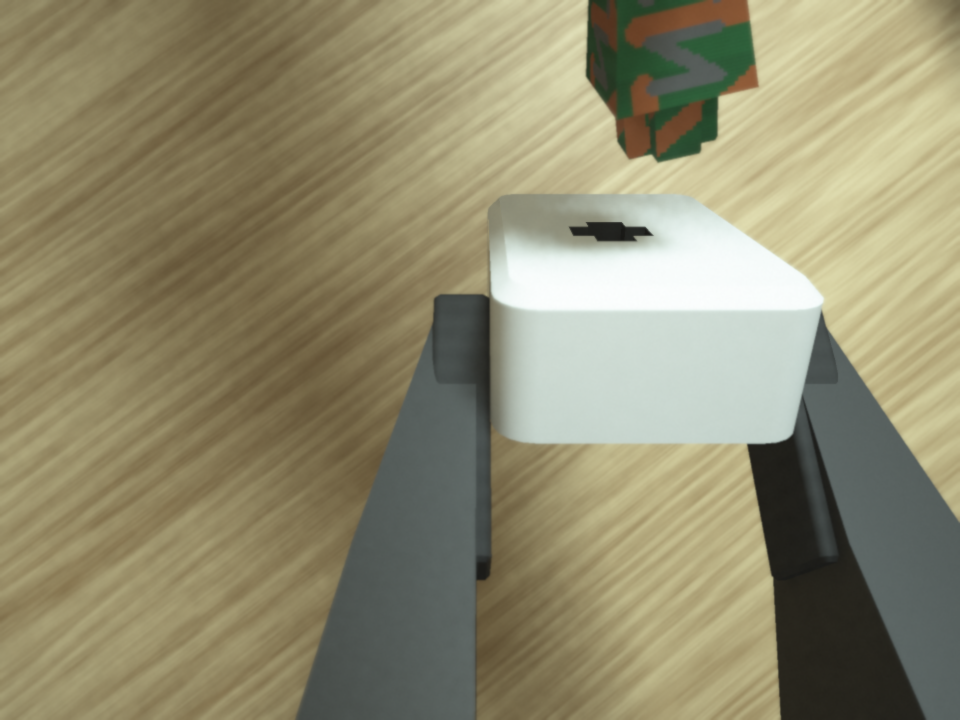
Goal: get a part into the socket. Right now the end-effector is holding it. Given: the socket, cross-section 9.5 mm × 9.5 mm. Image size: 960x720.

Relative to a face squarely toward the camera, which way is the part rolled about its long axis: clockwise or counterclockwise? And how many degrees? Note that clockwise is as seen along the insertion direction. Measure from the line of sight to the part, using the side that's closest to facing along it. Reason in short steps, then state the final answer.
Across its tip, its midline runs from (624, 152) to (708, 133)
Square to the camera, that would run from (623, 148) to (710, 137)
So it's rolled about 15° counterclockwise
=> counterclockwise, 15 deg

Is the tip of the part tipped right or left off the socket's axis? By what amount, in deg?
right, 9 deg

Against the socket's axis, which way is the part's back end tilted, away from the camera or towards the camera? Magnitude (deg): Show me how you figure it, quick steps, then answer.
If it were straight, the part would be seen about 83° from end-on
It's seen about 68° from end-on
Its back end leans 83 - 68 = 15° towards the camera, so its tip points away from the camera
=> towards, 15 deg

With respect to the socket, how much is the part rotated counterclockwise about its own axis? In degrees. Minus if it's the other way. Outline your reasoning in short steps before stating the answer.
Across its tip, its midline runs from (624, 152) to (708, 133)
Matched to the socket, that would run from (624, 152) to (709, 134)
So it's rolled about 2° counterclockwise
=> 2

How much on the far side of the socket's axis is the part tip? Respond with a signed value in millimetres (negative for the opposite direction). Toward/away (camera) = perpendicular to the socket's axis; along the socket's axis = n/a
-5.7

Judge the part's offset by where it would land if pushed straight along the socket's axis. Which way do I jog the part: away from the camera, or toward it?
away
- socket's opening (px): (610, 231)
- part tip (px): (666, 143)
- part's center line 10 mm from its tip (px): (661, 41)
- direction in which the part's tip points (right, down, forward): [0.21, 0.77, 0.60]
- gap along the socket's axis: 11.0 mm
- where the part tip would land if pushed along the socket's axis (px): (654, 246)
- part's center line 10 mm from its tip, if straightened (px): (678, 36)
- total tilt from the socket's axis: 17 deg
